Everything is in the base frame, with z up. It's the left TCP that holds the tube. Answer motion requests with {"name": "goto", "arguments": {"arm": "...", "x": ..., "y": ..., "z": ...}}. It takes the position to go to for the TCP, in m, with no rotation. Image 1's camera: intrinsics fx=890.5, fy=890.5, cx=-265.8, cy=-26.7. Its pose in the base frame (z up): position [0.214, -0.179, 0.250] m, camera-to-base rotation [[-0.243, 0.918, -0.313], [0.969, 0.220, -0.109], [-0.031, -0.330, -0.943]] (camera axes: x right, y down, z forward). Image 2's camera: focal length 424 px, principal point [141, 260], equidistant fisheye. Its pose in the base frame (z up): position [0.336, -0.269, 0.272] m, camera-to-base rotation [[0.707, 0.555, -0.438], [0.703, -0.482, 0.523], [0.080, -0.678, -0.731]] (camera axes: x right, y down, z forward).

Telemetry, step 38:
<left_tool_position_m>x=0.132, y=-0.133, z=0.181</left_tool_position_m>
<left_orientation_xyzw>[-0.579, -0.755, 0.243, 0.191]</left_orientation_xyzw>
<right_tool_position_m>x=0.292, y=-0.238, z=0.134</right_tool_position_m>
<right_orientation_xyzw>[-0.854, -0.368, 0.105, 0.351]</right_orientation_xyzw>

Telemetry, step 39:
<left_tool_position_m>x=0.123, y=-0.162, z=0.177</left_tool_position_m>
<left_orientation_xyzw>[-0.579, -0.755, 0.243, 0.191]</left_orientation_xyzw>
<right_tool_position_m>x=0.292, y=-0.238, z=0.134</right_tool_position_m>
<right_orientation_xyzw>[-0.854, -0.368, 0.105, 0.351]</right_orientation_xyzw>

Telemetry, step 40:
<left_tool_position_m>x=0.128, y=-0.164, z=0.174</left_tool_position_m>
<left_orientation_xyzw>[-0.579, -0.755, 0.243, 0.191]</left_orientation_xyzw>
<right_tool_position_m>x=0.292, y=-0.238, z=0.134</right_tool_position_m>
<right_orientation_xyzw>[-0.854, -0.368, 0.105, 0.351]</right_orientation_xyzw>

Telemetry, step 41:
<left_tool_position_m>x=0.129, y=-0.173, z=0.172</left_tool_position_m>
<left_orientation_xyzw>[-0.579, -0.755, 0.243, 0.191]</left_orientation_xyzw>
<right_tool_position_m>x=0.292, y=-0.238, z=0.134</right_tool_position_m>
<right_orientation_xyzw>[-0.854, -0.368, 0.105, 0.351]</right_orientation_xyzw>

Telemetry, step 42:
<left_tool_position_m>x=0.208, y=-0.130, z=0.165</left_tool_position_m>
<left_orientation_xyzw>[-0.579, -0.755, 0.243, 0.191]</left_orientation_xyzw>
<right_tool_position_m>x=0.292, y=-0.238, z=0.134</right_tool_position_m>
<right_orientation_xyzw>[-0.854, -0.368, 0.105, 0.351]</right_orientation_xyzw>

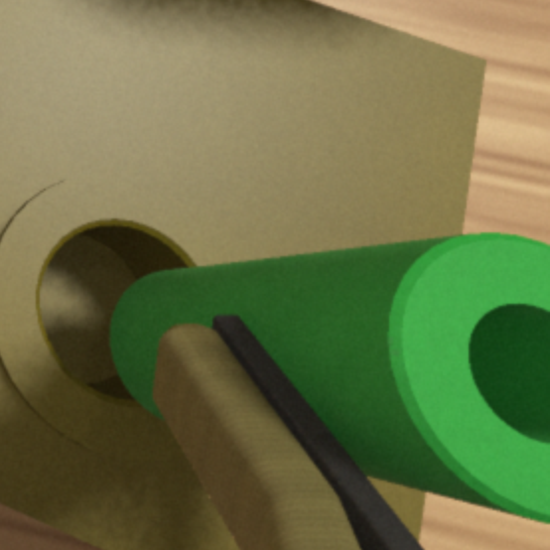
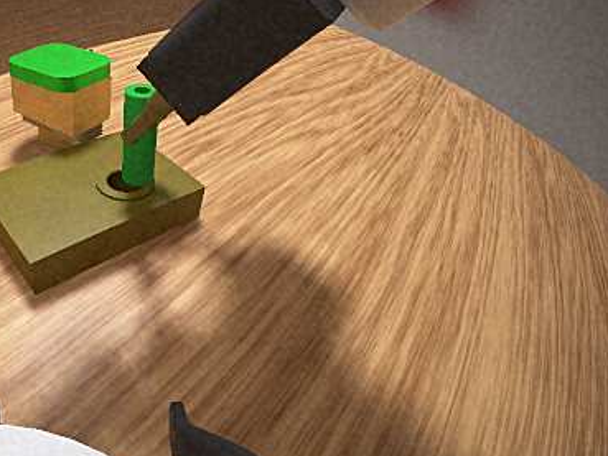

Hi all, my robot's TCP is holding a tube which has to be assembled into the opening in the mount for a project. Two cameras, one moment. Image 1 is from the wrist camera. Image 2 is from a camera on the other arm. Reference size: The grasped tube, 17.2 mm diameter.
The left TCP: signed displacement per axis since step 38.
x=0.076, y=0.003, z=-0.016
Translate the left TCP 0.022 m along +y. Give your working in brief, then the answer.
Now at x=0.208, y=-0.130, z=0.165
Move by x=0.000, y=0.022, z=0.000
x: 0.208 + 0.000 = 0.208
y: -0.130 + 0.022 = -0.108
z: 0.165 + 0.000 = 0.165
Answer: {"name": "goto", "arguments": {"arm": "left", "x": 0.208, "y": -0.108, "z": 0.165}}
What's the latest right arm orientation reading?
[-0.854, -0.368, 0.105, 0.351]
